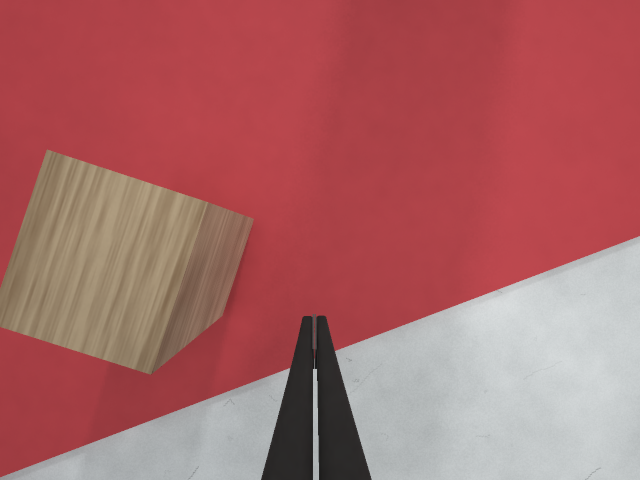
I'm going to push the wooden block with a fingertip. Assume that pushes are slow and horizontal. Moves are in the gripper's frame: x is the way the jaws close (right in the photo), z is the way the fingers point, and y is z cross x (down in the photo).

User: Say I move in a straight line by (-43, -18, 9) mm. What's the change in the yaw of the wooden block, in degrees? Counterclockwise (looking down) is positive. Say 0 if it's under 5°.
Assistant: 0

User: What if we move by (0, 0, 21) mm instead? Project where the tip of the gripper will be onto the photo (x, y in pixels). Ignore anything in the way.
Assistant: (314, 292)

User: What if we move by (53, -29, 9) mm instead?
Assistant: (453, 245)
